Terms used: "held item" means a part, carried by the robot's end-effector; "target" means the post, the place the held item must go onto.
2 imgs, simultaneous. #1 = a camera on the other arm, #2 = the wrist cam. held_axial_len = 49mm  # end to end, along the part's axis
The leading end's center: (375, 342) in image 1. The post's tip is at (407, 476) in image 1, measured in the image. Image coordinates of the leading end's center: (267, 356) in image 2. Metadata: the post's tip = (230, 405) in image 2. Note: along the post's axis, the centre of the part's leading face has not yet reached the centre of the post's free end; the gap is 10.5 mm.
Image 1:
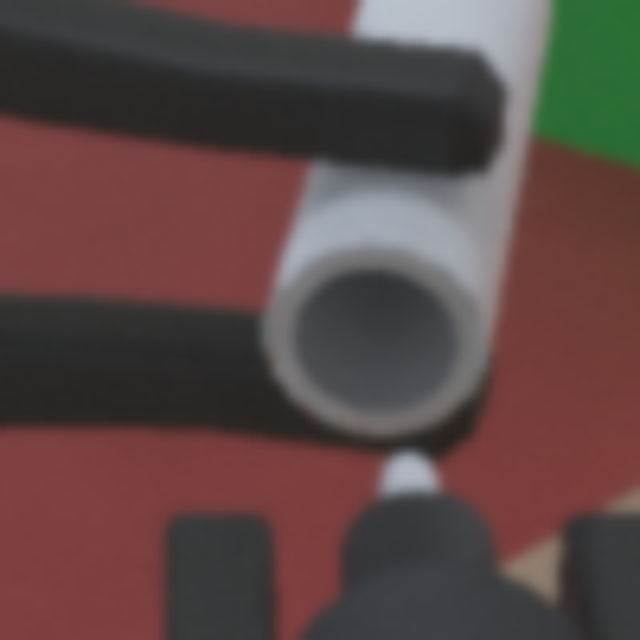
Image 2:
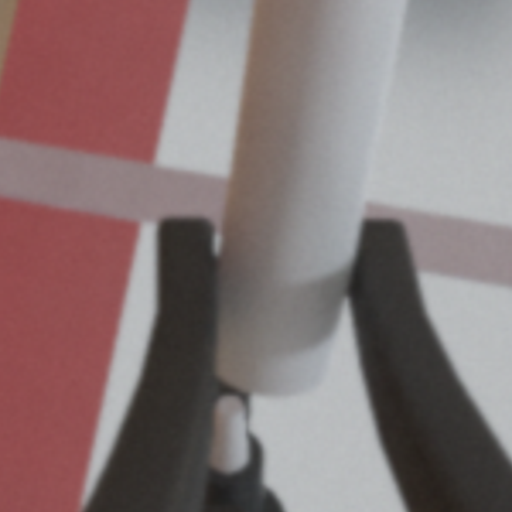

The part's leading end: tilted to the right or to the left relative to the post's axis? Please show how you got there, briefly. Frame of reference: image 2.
Leading end at (267, 356)
30 mm back along its center line: (308, 119)
If it were straight, that would be at (285, 152)
The difference has a component of 21.3 px to the right
At about 10.59 px/mm, that's 21.3 / 10.59 = 2.0 mm
Its back end leans asin(2.0 / 30) = 4° that way, so its leading end points to the left
So: left

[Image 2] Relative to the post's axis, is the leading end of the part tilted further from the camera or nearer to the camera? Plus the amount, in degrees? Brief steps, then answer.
If it were straight, the part would be seen about 40° from end-on
It's seen about 50° from end-on
Its back end leans 50 - 40 = 10° further from the camera, so its leading end points nearer to the camera
So: nearer, 10°

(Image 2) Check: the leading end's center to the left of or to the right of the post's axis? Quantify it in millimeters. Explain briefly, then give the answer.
Leading end at (267, 356), post at (230, 405)
Gap along the axis ≈ 10.5 mm
Pushed straight on, it lands at (262, 416)
Its miss has a component of 33.1 px to the right
Scale that way ≈ 8.95 px/mm
Offset = 33.1 / 8.95 = 3.7 mm
So: right, 3.7 mm

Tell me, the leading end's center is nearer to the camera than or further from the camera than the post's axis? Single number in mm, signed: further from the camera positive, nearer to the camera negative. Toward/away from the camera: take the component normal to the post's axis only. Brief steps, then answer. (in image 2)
Image 2: leading end at (267, 356), post at (230, 405)
Image 1: leading end at (375, 342), post at (407, 476)
Let g be the gap along the axis, d the offset away from image 2's camera, and s the offset to the right in image 2
s ≈ 3.7 mm
In image 2 it looks 5.5 mm out along the axis: 0.61 g + 0.79 d - 0.01 s = 5.5
In image 1 it looks -0.9 mm across the axis (right is positive): 1.0 d + 0.06 s = -0.9
Solving: g = 10.5 mm, d = -1.1 mm
So: -1.1
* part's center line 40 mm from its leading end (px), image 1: (445, 56)
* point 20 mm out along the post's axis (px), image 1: (388, 326)
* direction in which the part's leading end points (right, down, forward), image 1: [-0.17, 0.57, -0.80]
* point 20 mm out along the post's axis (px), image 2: (237, 286)
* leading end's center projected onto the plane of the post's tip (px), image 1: (384, 422)

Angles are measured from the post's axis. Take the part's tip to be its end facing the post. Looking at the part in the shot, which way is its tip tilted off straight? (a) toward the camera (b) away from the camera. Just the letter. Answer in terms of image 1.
b
